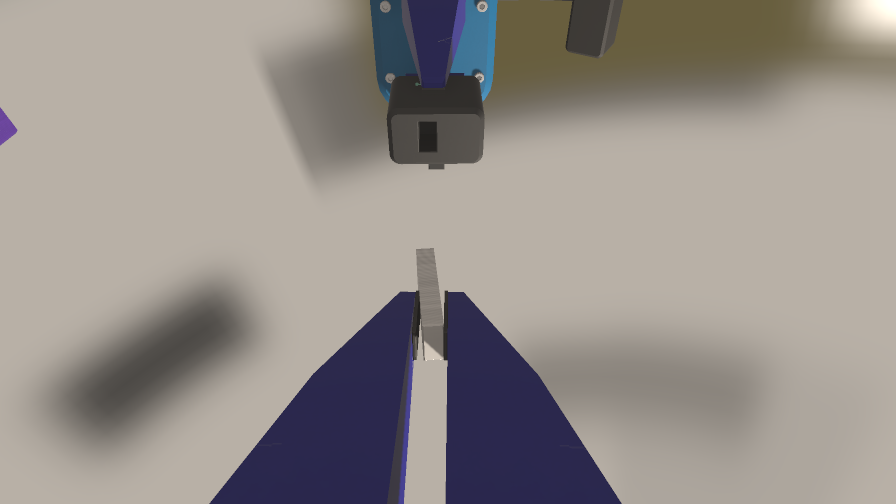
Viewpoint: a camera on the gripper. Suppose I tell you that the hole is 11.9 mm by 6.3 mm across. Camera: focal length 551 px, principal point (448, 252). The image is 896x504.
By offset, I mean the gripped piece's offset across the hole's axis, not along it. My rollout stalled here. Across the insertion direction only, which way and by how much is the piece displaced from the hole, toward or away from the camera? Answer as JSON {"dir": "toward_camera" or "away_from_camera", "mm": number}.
{"dir": "away_from_camera", "mm": 3.9}

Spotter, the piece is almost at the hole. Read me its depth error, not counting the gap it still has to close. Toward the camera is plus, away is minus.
-3.9 mm

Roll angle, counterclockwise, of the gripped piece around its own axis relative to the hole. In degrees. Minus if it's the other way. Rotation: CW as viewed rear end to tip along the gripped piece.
0

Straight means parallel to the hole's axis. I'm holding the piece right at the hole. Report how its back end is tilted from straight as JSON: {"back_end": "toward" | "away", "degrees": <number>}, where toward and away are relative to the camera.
{"back_end": "toward", "degrees": 10}

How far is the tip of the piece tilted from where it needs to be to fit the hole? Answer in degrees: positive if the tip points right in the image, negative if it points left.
-4°
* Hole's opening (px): (427, 137)
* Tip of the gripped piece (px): (425, 264)
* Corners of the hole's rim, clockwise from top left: (418, 122), (436, 122), (436, 151), (419, 151)
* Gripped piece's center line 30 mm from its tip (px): (432, 334)
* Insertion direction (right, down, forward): [-0.02, -0.66, 0.75]
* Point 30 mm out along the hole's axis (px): (426, 185)
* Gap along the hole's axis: 61.8 mm
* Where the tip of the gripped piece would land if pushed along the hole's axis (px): (427, 146)
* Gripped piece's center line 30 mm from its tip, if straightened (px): (423, 351)
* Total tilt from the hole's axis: 11°
